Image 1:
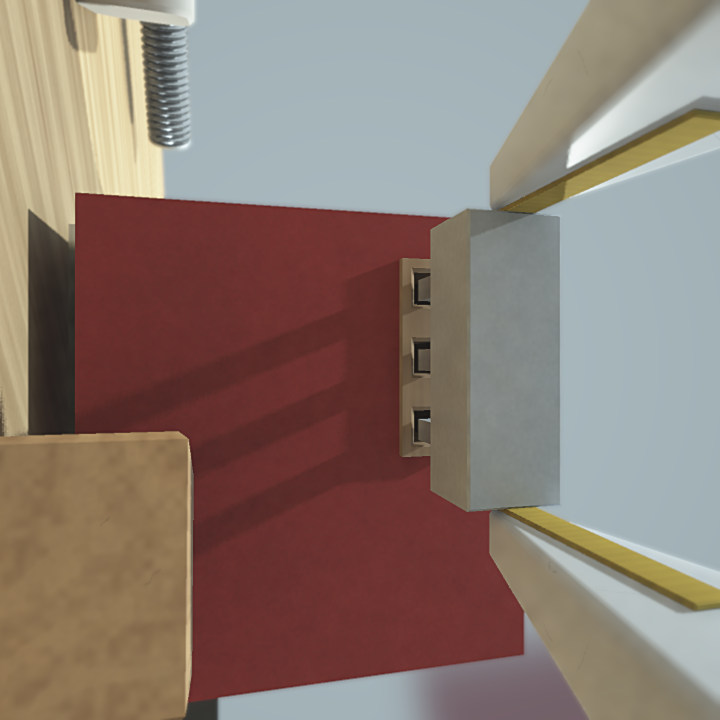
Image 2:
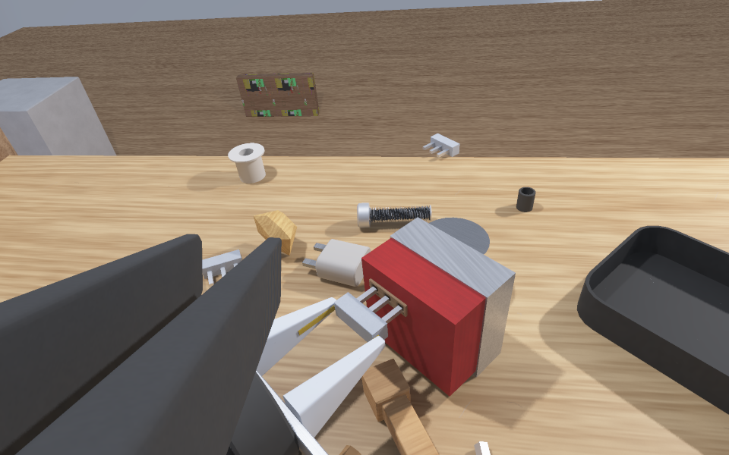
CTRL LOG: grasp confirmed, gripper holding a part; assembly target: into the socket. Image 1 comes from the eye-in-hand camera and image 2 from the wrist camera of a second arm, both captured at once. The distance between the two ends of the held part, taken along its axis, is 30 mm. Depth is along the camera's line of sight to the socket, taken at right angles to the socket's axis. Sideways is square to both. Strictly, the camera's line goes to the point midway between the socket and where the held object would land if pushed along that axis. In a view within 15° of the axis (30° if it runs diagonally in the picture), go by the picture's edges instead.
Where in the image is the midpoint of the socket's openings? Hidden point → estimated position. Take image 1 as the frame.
[430, 357]

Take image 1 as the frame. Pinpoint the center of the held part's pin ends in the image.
[428, 359]

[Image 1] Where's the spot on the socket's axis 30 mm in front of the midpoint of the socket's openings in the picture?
[519, 356]

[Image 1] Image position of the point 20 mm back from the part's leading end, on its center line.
[480, 359]

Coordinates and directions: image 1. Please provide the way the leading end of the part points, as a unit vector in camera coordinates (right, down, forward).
[-0.25, 0.00, 0.97]

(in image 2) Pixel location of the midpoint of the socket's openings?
[386, 297]

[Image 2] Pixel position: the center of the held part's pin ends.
[387, 298]

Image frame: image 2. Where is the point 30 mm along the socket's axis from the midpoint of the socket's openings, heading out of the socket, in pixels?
[352, 323]

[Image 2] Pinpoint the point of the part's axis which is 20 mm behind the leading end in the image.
[364, 315]

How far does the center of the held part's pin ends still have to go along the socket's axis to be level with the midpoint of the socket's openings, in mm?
0.2 mm

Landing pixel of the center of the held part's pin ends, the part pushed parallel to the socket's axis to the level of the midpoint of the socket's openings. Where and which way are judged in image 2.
[387, 298]

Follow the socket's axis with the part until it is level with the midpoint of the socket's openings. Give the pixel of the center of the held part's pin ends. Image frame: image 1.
[428, 359]
